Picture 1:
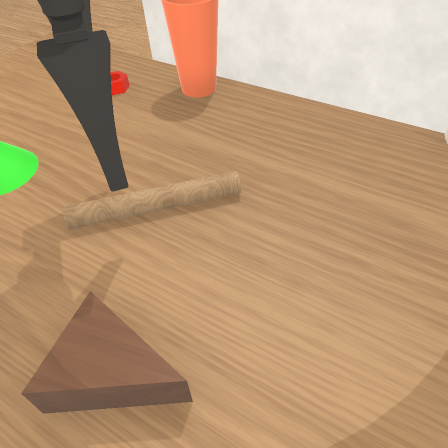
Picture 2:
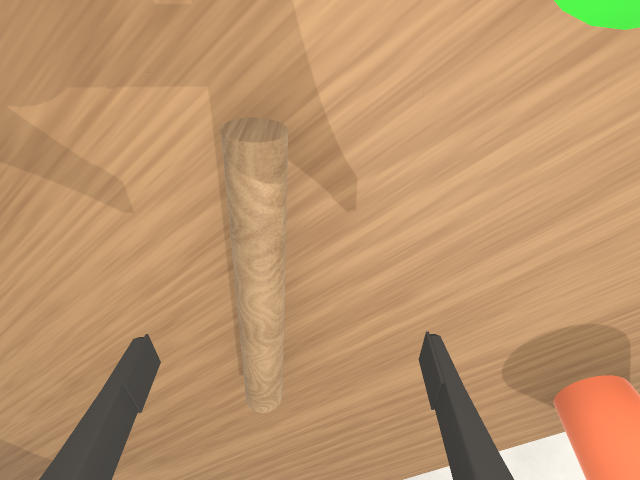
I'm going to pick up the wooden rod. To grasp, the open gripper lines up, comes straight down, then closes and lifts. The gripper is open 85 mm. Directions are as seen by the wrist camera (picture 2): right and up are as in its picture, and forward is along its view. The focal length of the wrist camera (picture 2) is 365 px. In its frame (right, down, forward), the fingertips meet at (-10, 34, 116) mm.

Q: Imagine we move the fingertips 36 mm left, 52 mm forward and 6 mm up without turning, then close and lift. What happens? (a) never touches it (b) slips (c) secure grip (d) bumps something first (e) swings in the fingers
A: c

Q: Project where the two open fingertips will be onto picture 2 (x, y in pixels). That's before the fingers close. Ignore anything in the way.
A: (128, 302) and (312, 300)

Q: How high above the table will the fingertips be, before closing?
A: 11 mm

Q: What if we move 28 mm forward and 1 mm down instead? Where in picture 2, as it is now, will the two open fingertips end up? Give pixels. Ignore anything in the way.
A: (187, 328) and (401, 326)

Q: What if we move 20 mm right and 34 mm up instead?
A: (217, 241) and (484, 239)

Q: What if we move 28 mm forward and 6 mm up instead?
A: (187, 313) and (402, 310)

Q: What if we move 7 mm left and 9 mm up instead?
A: (134, 321) and (401, 318)
